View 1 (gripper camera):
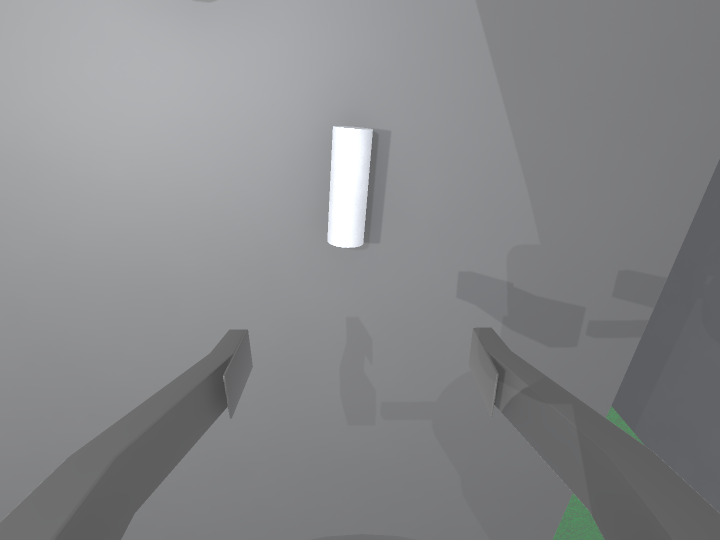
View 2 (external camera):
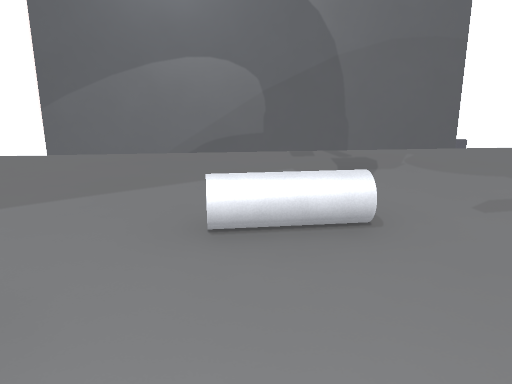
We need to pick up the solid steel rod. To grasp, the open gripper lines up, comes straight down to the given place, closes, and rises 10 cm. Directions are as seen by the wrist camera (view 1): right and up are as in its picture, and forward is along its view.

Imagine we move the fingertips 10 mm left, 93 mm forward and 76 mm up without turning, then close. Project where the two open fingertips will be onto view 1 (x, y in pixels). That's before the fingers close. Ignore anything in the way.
[275, 193] and [411, 192]

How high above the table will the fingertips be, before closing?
30 mm

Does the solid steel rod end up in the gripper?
No
